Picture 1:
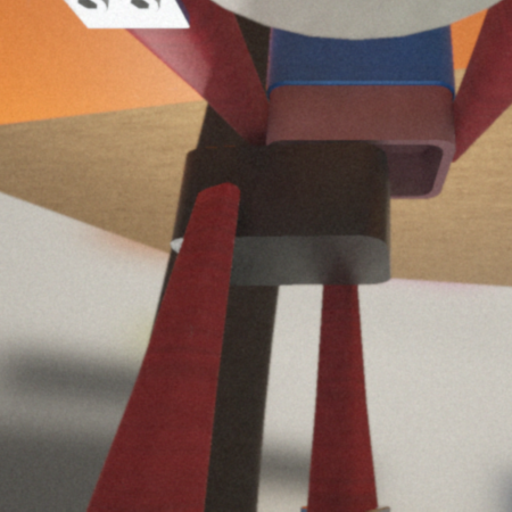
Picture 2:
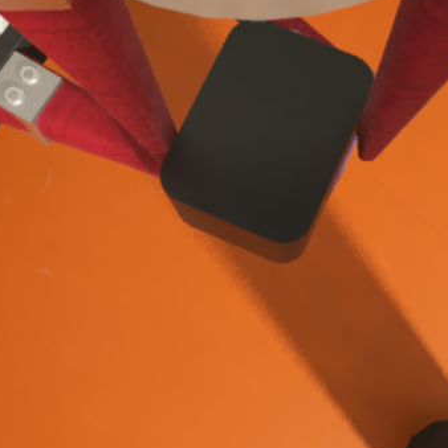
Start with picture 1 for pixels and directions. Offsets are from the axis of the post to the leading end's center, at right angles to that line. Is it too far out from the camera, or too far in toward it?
Too far out from the camera, 3.0 mm.

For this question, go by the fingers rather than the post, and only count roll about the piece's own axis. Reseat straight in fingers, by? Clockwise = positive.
-25°

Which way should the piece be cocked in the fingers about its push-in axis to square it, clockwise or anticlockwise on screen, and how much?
anticlockwise, 25°

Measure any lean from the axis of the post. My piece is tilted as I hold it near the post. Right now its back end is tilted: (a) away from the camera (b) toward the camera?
b

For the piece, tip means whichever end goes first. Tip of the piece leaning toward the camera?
No

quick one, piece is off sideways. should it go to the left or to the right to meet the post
to the right

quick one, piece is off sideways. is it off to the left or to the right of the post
to the left

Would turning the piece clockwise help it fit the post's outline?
Yes.

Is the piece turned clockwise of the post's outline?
No.

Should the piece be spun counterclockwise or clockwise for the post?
Clockwise
